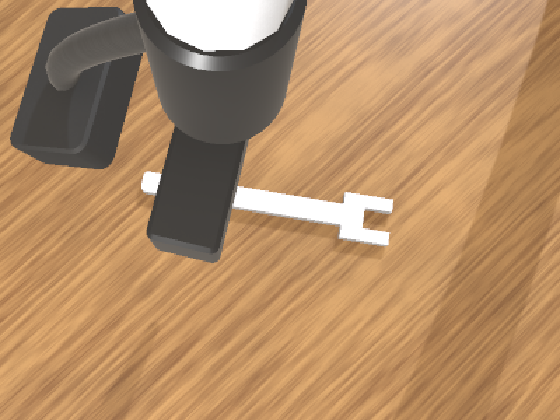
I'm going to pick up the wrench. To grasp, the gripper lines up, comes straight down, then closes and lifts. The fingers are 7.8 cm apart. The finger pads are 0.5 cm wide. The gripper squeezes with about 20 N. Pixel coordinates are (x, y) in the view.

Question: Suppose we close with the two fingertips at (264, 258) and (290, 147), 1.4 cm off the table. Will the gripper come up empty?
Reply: Yes
